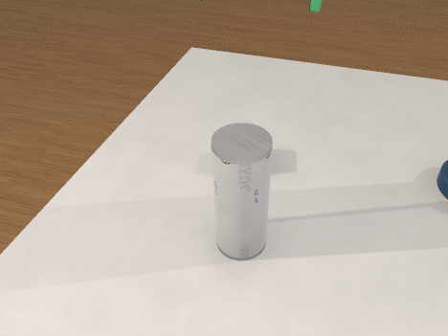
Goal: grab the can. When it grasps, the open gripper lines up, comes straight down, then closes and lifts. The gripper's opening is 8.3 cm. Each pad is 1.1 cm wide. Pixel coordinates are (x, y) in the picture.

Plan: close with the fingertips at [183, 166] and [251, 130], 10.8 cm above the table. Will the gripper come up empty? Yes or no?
Yes
